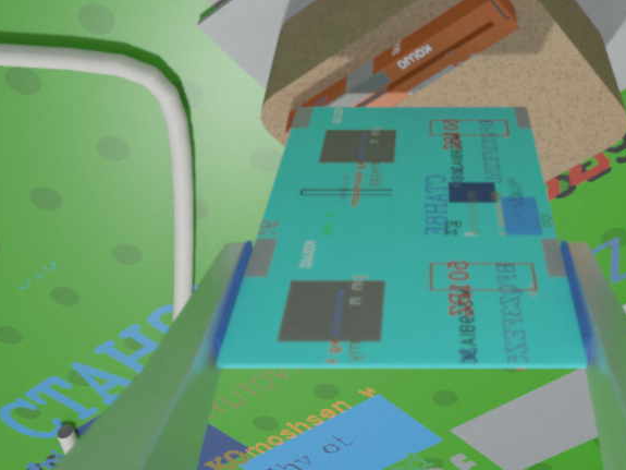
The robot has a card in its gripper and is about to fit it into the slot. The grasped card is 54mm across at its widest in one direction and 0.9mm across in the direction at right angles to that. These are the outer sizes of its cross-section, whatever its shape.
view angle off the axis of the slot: 36°
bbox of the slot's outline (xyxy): [310, 22, 491, 137]
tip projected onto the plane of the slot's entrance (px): [412, 99]

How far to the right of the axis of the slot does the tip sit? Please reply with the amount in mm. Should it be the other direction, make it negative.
3.6

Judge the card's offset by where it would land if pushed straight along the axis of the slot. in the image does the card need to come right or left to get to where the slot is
left
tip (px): [412, 108]
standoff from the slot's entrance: 3.2 mm
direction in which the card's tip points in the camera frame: [0.00, -0.40, 0.92]
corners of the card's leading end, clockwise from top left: [303, 106], [520, 106], [520, 109], [304, 109]

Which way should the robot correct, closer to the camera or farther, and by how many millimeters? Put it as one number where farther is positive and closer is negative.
-5.0 mm
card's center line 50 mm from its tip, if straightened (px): [411, 268]

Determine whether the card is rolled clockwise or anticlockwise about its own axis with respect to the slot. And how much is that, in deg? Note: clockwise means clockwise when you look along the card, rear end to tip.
clockwise, 37°
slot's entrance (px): [397, 82]

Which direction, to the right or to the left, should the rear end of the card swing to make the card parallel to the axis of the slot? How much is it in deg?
right, 1°

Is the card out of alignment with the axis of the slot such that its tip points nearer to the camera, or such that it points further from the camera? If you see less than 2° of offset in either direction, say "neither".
further

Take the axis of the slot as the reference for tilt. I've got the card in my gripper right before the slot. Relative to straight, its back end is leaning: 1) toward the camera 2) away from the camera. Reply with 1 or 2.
1
